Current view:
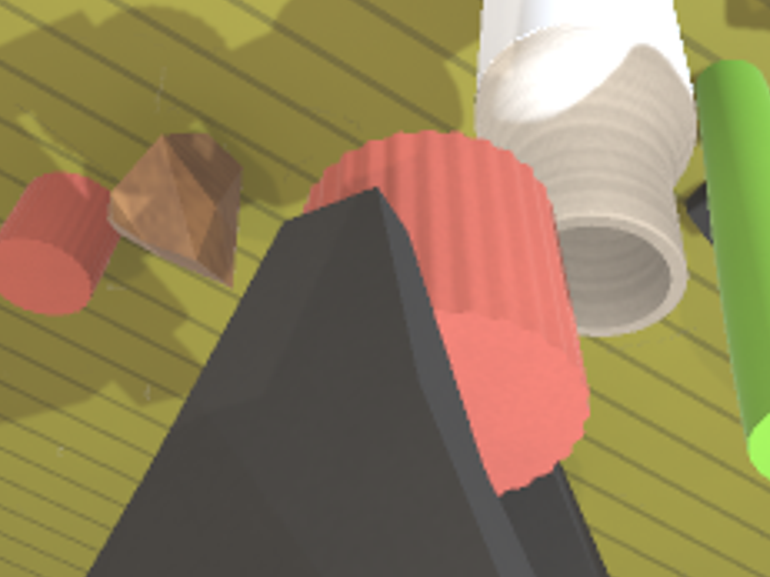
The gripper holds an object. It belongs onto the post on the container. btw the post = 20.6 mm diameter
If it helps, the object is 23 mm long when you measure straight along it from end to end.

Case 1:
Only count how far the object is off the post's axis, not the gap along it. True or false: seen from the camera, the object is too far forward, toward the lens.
True

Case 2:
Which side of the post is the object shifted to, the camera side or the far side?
The camera side, 9 mm.

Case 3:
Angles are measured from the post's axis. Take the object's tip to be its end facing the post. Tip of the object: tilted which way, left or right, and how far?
7.0° to the left

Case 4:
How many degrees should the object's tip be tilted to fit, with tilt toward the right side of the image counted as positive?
7.0°

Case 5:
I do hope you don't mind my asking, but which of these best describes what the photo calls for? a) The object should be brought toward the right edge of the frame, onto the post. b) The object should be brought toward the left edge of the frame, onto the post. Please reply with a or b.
a

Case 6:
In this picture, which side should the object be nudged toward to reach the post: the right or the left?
It should be nudged toward the right.

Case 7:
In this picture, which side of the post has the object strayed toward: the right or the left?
It has strayed toward the left.
